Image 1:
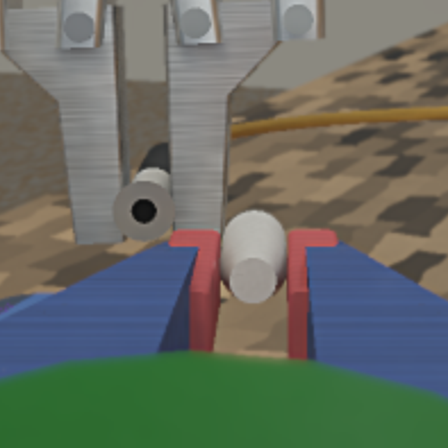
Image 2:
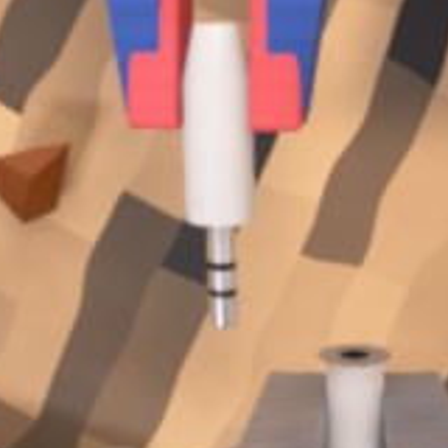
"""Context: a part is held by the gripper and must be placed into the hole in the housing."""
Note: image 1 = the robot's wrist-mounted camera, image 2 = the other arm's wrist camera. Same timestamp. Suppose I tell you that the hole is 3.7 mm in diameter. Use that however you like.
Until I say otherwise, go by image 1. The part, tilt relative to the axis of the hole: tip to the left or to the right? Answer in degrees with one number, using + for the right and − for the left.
-0.8

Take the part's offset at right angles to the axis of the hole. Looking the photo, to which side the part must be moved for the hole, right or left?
Left

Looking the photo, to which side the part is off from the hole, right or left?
Right

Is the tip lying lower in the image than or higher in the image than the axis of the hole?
Lower

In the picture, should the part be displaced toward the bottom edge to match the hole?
No

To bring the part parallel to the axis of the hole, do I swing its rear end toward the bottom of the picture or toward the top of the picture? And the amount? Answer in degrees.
Down, 2.7°

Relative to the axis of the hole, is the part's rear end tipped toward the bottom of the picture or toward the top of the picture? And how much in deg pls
Up, 2.7°
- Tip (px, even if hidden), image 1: [255, 223]
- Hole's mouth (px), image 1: [143, 211]
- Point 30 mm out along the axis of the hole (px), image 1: [121, 262]
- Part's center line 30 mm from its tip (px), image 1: [253, 266]
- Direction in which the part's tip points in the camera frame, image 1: [-0.01, -0.08, 1.00]
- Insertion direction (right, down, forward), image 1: [0.00, -0.13, 0.99]
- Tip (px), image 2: [224, 325]
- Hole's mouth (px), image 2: [354, 355]
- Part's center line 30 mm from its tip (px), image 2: [217, 89]
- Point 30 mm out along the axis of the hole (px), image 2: [355, 116]
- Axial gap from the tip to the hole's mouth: 3.1 mm
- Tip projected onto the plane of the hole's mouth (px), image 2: [224, 348]
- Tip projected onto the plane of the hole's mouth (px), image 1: [255, 218]

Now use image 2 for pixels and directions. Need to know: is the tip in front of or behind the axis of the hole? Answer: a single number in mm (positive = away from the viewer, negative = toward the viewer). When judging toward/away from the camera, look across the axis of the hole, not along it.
2.7
